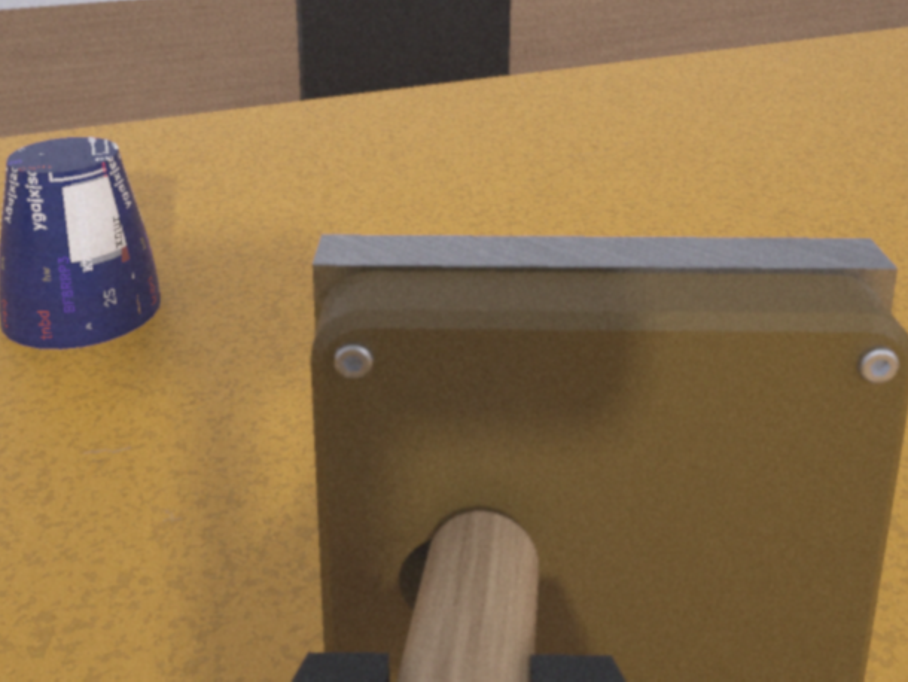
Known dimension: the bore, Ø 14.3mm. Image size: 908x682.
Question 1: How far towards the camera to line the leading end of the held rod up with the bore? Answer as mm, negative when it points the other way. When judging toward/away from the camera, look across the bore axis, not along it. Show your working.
Leading end at (483, 563), bore at (454, 581)
Gap along the axis ≈ 4.5 mm
Pushed straight in, it lands at (482, 537)
Its miss has a component of 44.0 px nearer to the camera
Scale that way ≈ 6.44 px/mm
Offset = 44.0 / 6.44 = 6.8 mm
Answer: -6.8
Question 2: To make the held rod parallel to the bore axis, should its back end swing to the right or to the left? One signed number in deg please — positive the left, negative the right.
-6
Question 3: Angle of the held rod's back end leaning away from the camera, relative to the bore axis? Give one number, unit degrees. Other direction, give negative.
-11
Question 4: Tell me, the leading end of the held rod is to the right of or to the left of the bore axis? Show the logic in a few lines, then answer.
Leading end at (483, 563), bore at (454, 581)
Gap along the axis ≈ 4.5 mm
Pushed straight in, it lands at (482, 537)
Its miss has a component of 28.4 px to the right
Scale that way ≈ 7.88 px/mm
Offset = 28.4 / 7.88 = 3.6 mm
Answer: Right
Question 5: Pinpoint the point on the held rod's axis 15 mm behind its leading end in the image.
(471, 642)
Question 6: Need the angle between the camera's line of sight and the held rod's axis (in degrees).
31°
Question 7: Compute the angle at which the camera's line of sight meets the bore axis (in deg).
43°
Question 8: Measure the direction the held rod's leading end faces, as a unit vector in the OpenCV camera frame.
[0.12, -0.12, 0.99]
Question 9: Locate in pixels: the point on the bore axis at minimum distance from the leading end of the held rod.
(453, 608)
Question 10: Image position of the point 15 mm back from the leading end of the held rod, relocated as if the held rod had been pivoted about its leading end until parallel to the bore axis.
(485, 665)
